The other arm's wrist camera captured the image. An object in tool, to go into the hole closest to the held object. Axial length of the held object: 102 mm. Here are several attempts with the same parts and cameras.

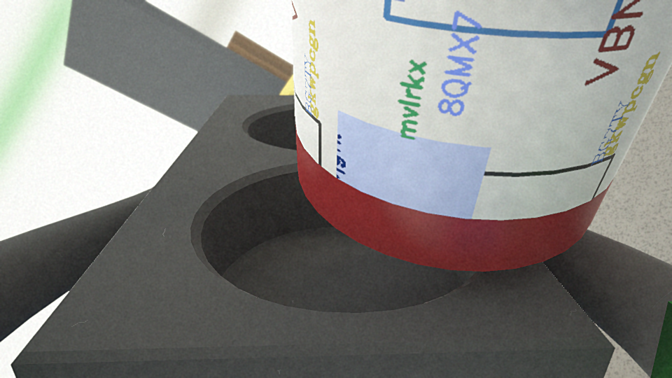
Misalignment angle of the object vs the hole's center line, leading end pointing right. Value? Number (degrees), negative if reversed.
-2
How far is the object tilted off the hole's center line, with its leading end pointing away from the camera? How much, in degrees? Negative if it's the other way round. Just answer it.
12

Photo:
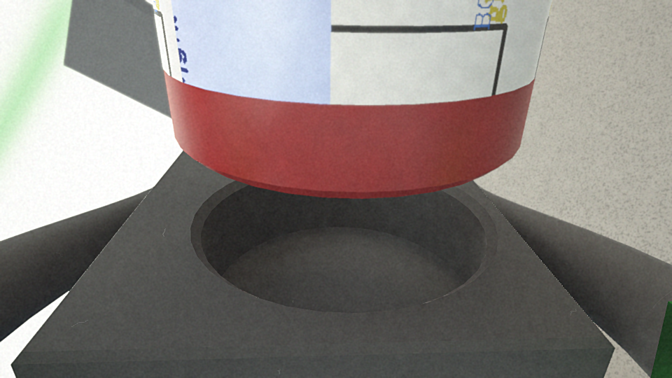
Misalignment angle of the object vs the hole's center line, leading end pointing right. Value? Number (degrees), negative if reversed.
0
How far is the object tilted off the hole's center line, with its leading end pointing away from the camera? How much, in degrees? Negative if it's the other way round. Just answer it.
2

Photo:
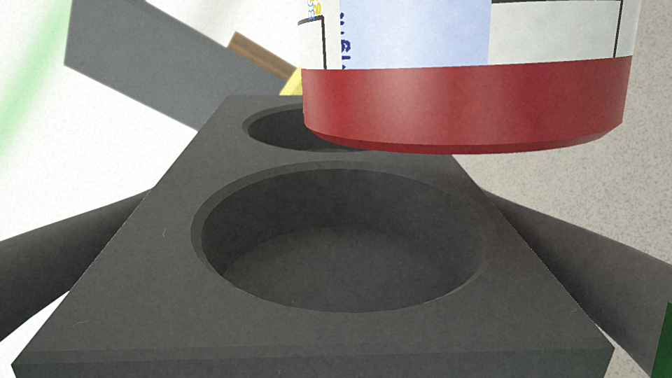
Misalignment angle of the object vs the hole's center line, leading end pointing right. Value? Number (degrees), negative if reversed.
5
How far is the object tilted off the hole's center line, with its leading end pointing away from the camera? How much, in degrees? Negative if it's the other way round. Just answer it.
-7

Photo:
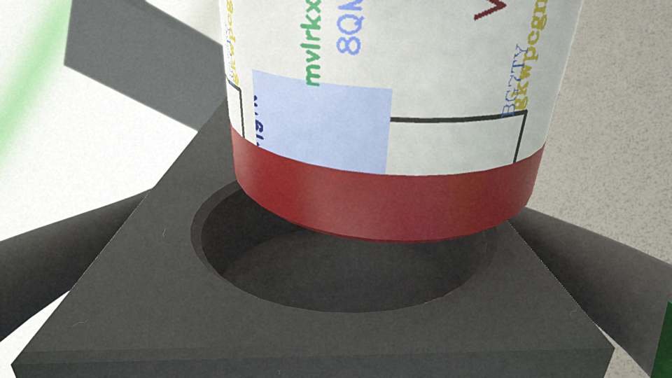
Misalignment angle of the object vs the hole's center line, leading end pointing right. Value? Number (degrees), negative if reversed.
-1
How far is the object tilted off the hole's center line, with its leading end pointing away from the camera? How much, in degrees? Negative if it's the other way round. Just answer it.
2

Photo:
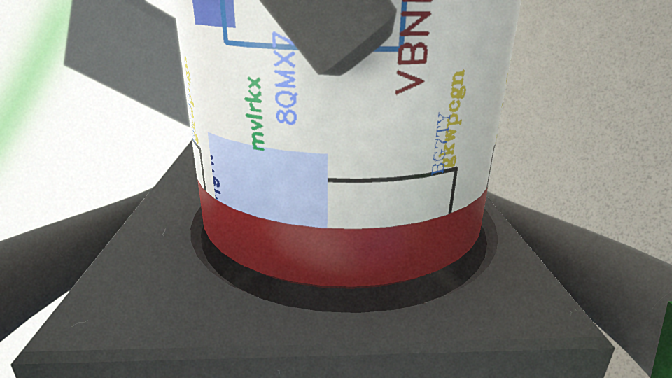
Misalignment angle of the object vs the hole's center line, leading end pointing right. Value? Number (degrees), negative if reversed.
0
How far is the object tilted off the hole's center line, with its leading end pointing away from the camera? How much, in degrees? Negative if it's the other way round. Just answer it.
0

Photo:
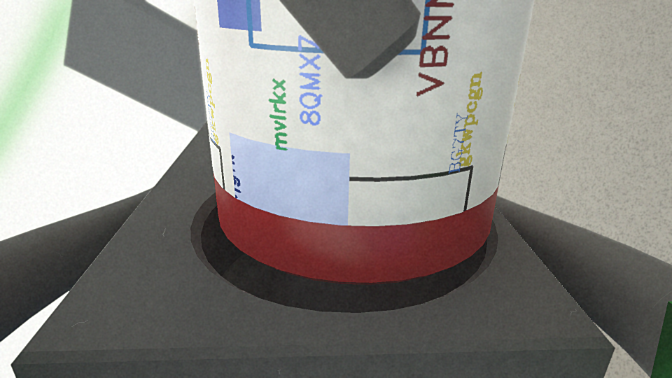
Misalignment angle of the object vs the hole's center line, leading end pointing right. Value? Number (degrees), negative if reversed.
0
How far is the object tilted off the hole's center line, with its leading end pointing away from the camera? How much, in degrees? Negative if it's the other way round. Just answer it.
0

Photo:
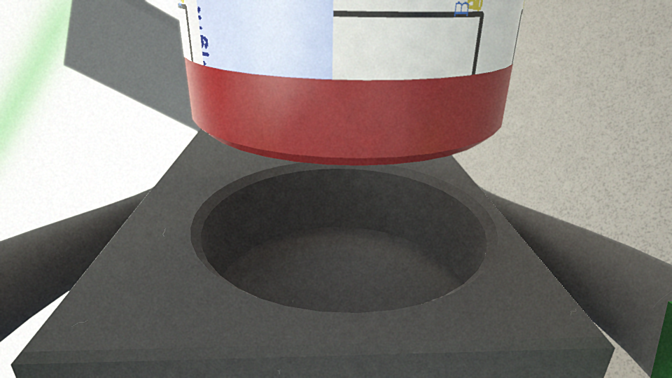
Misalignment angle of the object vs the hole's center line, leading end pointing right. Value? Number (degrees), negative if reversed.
0
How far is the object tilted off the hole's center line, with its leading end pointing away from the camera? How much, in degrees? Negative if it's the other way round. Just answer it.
0

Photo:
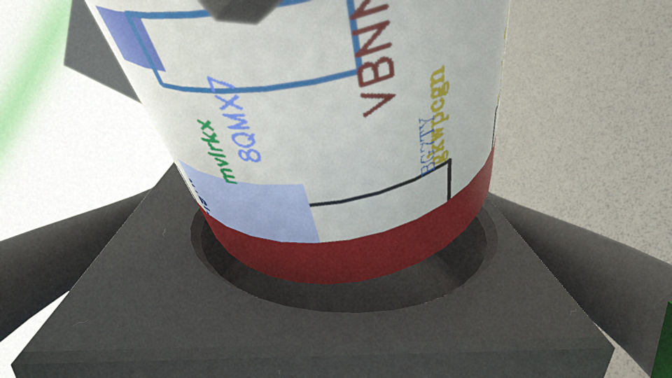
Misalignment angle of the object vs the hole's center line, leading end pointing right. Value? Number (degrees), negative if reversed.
10
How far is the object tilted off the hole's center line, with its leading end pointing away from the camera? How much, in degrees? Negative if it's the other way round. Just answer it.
19
